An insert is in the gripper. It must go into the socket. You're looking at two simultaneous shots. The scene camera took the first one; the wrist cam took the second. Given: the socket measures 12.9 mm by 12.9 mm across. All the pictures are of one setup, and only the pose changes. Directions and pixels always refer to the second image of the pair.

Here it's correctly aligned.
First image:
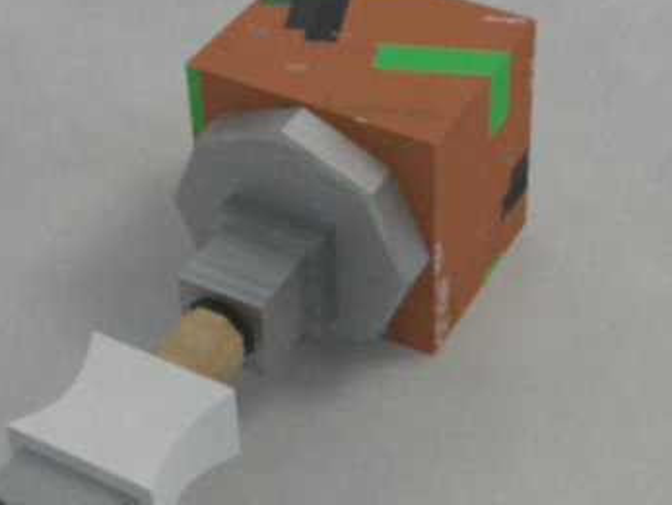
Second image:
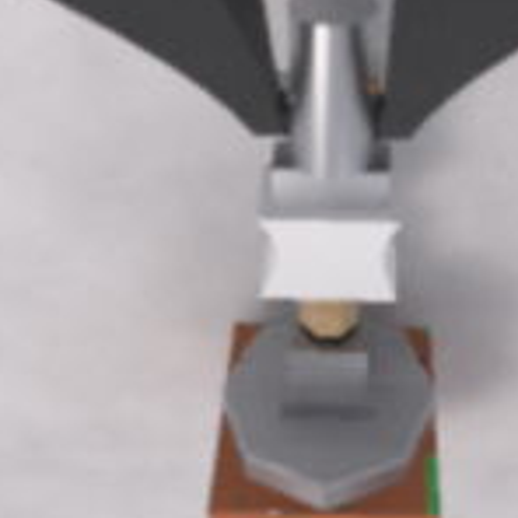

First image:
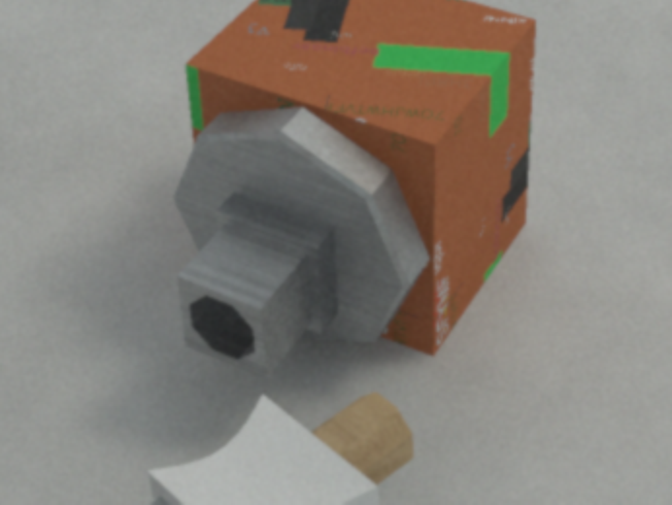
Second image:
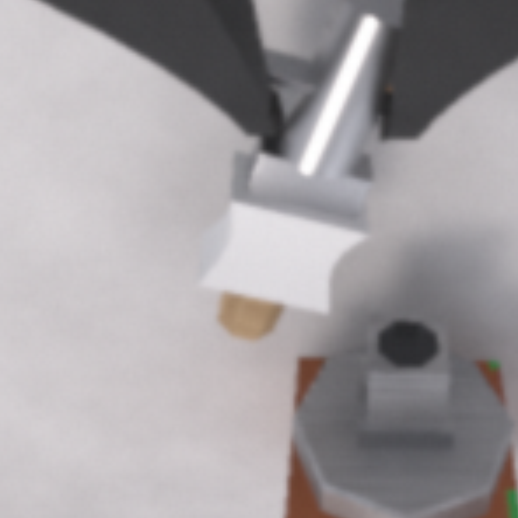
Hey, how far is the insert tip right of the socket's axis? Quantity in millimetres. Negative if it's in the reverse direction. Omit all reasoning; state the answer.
-34

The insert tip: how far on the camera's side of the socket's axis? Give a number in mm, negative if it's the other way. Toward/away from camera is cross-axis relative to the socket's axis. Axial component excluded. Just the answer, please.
-3

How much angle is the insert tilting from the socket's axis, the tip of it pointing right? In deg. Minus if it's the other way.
-19

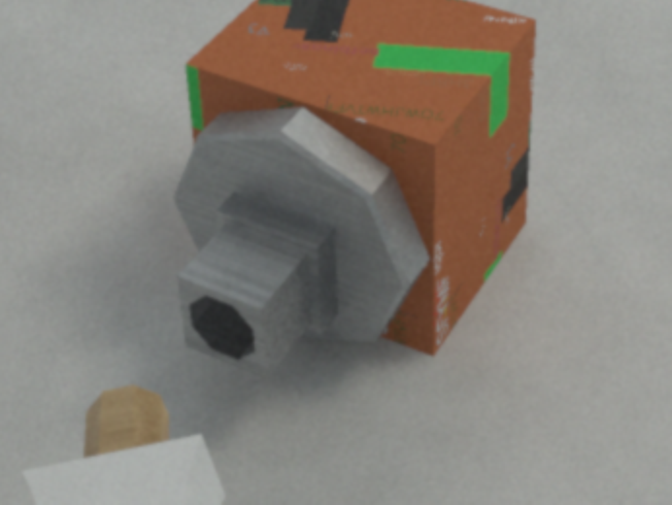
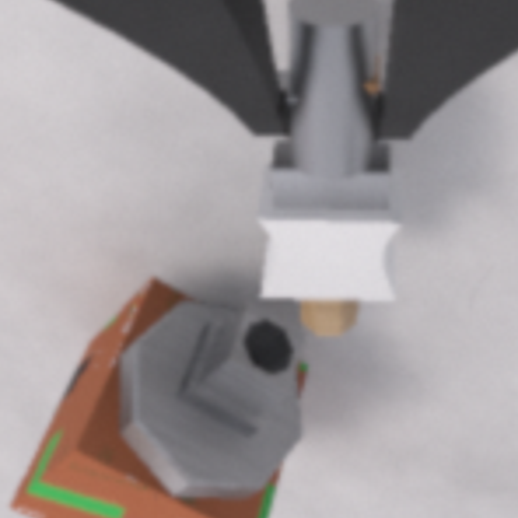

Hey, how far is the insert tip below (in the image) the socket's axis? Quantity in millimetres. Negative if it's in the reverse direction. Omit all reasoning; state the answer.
3

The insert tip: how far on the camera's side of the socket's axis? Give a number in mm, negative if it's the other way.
1

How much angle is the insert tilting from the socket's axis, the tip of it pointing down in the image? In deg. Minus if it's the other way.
30

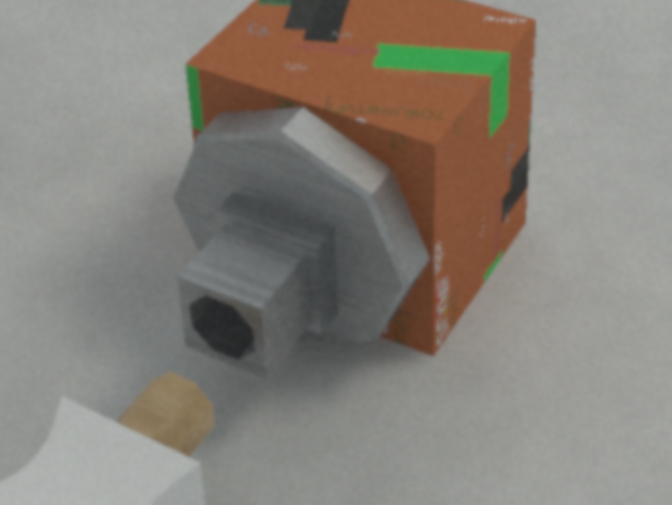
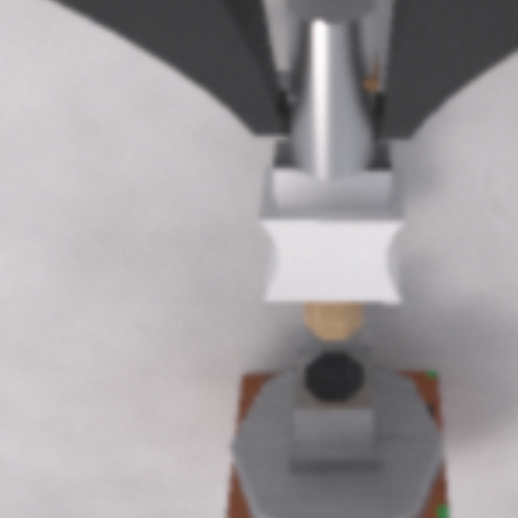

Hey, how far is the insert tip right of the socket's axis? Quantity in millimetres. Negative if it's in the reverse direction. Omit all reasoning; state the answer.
1

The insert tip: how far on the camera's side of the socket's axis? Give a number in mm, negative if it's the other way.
-7

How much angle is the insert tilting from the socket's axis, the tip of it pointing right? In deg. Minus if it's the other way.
-2

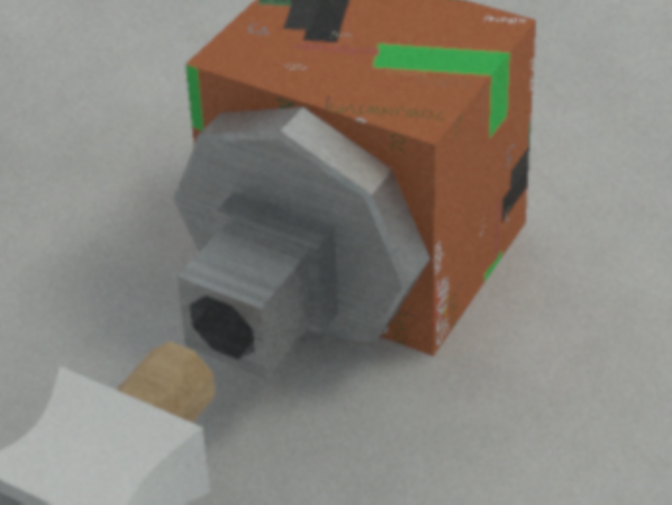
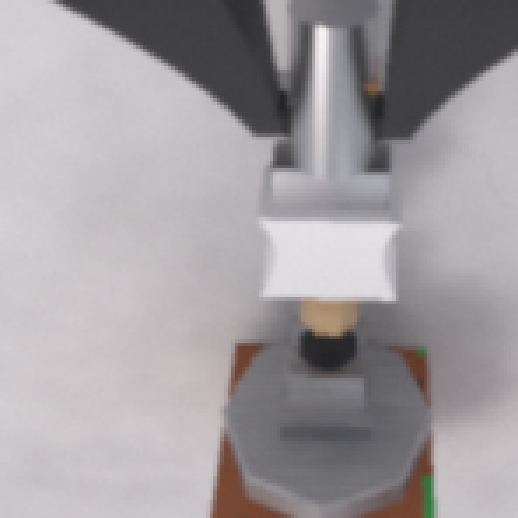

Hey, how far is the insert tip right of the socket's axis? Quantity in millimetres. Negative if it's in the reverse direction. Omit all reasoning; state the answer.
0

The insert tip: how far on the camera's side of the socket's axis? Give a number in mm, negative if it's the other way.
0

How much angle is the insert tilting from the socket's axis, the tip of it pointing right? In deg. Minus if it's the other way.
0
